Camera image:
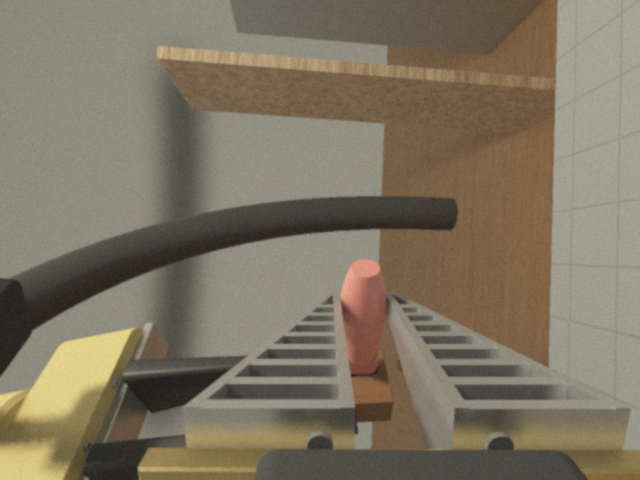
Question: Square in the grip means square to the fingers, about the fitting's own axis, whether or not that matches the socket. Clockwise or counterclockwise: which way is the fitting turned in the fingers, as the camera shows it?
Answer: counterclockwise
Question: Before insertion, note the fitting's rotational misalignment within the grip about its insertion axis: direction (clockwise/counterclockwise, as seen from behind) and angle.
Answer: Counterclockwise, 3°
